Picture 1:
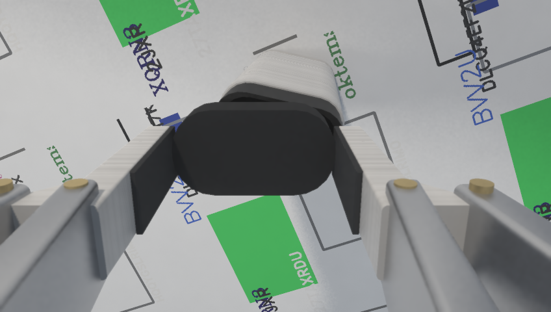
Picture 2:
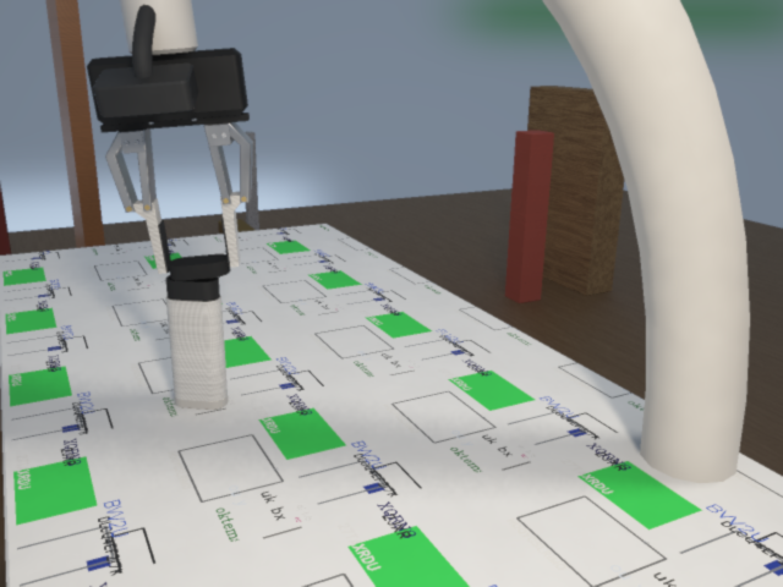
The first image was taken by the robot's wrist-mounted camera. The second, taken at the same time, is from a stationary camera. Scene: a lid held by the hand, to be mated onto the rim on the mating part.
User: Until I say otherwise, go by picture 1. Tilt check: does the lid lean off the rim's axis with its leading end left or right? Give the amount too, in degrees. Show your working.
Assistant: Leading end at (255, 142)
10 mm back along its center line: (254, 151)
If it were straight, that would be at (251, 151)
The difference has a component of 2.3 px right
At about 3.12 px/mm, that's 2.3 / 3.12 = 0.7 mm
Its rear end leans asin(0.7 / 10) = 4° that way, so its leading end points left
Answer: left, 4 degrees

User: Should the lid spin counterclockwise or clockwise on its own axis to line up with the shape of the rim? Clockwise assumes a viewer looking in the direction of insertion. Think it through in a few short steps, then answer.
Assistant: Across its leading end, its midline runs from (180, 142) to (330, 142)
Matched to the rim, that would run from (181, 127) to (328, 157)
So it's rolled about 12° counterclockwise
Answer: clockwise

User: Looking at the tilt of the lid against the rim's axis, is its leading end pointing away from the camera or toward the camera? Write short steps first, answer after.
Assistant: If it were straight, the lid would be seen about 19° from end-on
It's seen about 16° from end-on
Its rear end leans 19 - 16 = 3° toward the camera, so its leading end points away from the camera
Answer: away

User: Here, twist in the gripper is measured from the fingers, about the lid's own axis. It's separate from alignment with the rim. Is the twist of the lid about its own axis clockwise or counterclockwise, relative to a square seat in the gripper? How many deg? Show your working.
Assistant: Across its leading end, its midline runs from (180, 142) to (330, 142)
Square in the fingers, that would run from (180, 142) to (330, 142)
So it's rolled about 0°
Answer: 0 degrees

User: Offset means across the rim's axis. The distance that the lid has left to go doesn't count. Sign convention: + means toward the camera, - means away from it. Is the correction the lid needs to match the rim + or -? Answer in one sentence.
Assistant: The correction is +.

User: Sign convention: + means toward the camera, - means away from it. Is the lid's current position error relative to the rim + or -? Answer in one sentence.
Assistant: The error is -.
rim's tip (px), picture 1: (277, 132)
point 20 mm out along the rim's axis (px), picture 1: (271, 151)
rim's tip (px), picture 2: (192, 277)
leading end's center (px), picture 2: (201, 274)
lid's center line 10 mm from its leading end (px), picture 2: (199, 263)
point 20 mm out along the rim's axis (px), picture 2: (190, 255)
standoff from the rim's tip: 2.4 mm
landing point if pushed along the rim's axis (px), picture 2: (201, 276)
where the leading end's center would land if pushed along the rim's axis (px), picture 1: (256, 140)
